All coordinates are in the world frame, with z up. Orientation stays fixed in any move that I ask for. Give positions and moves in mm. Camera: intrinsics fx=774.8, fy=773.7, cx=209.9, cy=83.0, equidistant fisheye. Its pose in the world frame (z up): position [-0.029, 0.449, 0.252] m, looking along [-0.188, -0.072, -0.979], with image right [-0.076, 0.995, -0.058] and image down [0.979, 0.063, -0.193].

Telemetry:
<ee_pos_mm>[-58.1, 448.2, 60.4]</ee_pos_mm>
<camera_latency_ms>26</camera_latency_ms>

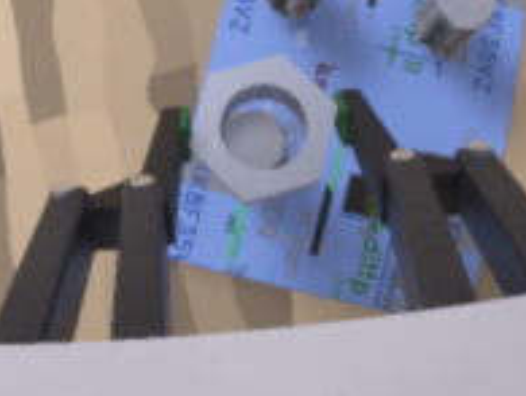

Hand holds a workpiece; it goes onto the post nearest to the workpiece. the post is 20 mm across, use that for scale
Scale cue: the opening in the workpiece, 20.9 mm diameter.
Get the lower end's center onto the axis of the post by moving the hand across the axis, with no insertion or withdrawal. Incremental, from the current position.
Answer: [-0.5, -3.1, 0.0]

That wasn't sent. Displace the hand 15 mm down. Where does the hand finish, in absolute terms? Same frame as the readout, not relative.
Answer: [-58.1, 448.2, 45.4]
